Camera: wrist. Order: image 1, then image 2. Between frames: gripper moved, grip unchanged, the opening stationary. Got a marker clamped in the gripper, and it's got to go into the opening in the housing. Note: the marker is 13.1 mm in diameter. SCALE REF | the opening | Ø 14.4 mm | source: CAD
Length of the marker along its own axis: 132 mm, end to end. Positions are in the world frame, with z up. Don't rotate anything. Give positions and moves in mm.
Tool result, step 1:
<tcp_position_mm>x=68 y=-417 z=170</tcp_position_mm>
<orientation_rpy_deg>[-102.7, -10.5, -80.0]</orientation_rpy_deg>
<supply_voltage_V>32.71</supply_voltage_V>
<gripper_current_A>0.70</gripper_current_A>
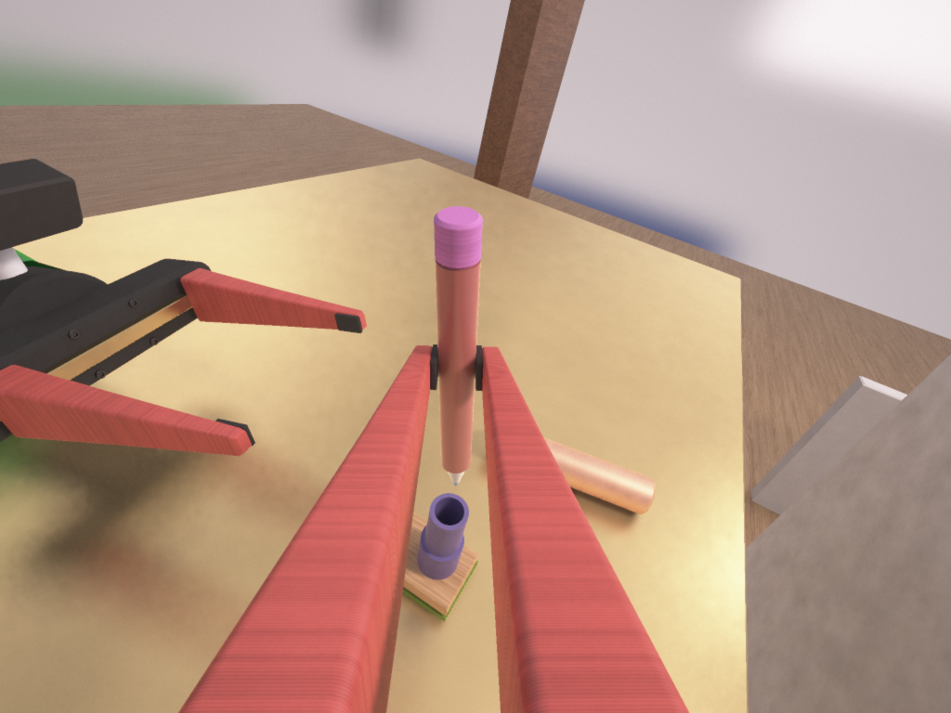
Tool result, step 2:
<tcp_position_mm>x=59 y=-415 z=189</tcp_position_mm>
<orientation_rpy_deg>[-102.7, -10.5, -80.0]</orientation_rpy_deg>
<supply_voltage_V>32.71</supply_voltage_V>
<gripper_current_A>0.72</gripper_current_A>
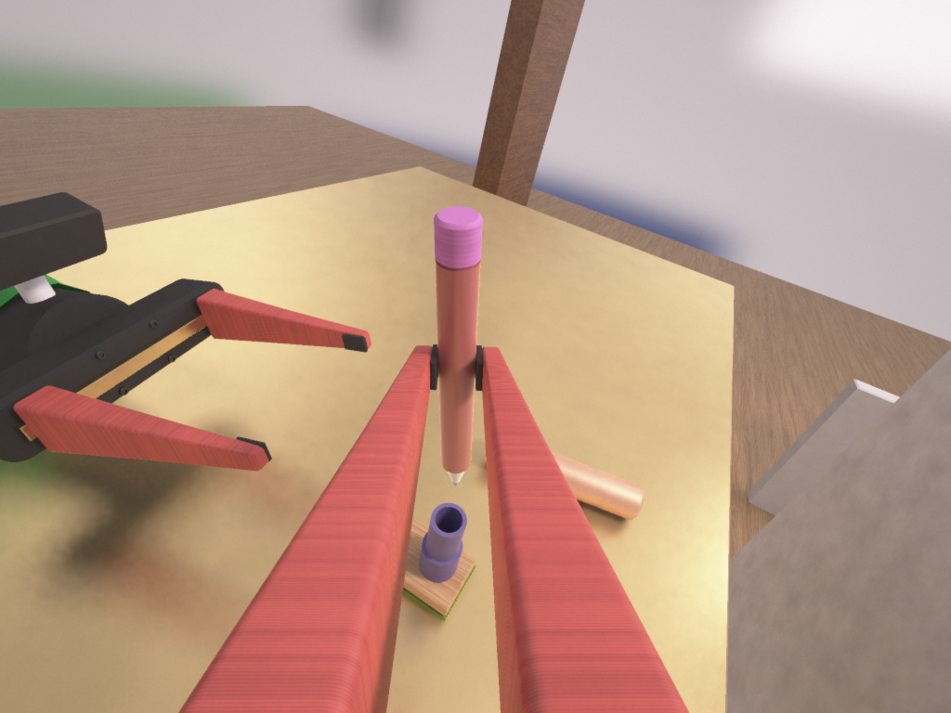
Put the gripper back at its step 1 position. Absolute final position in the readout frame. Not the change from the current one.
x=68 y=-417 z=170
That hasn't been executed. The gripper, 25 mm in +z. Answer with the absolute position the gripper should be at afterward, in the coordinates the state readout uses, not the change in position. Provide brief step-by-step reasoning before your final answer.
Now at x=59 y=-415 z=189
Move by x=0 y=0 z=25
x: 59 + 0 = 59
y: -415 + 0 = -415
z: 189 + 25 = 214
=> x=59 y=-415 z=214
